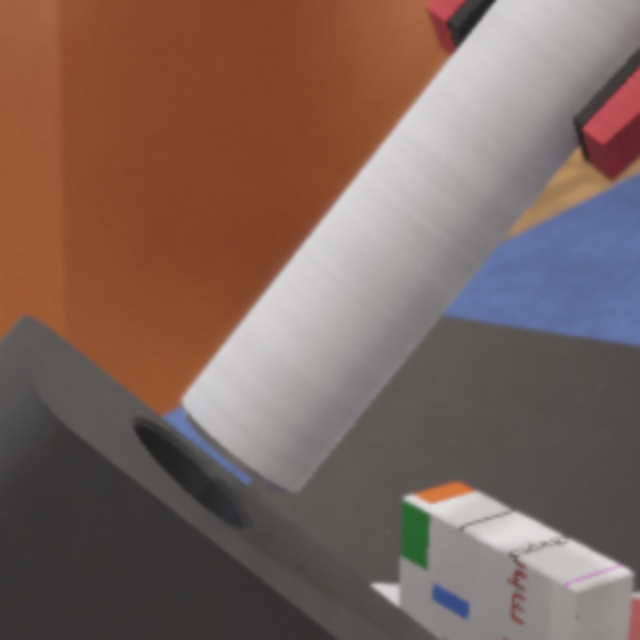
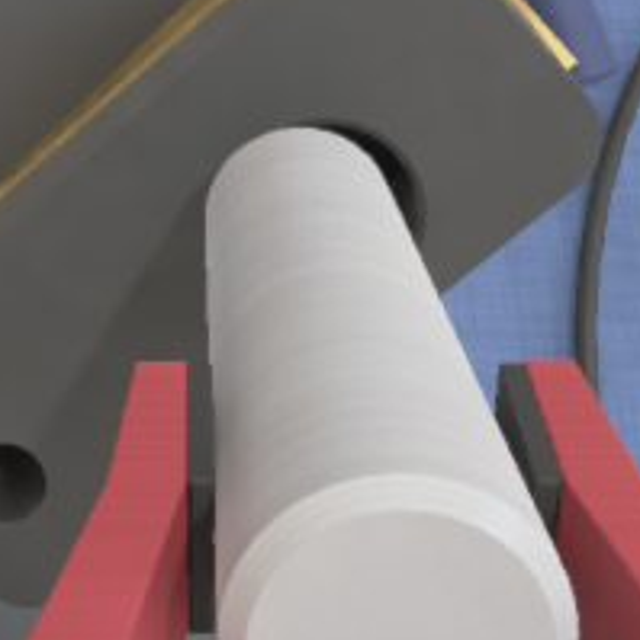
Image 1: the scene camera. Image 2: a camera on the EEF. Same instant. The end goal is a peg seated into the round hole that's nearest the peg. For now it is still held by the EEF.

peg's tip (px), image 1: [234, 452]
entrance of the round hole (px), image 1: [192, 473]
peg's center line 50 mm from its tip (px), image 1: [405, 238]
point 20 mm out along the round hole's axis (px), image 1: [265, 396]
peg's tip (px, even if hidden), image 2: [297, 214]
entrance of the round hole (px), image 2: [326, 215]
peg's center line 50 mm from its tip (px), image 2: [325, 331]
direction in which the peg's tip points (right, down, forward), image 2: [0.03, -0.21, 0.98]
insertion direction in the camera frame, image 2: [0.11, -0.21, 0.97]
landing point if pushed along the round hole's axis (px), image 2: [299, 198]
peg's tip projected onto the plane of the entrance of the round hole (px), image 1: [201, 487]
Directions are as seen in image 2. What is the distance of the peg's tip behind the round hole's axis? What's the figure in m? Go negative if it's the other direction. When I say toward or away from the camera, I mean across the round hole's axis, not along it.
-0.002
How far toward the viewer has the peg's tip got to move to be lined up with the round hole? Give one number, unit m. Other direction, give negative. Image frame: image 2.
-0.002
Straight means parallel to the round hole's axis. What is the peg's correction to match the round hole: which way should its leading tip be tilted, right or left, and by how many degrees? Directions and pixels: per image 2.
Right, 5 degrees
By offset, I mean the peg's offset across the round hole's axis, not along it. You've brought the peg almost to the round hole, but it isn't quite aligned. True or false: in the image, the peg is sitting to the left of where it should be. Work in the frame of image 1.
False
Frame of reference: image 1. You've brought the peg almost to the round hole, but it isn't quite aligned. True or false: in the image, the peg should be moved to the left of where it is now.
True
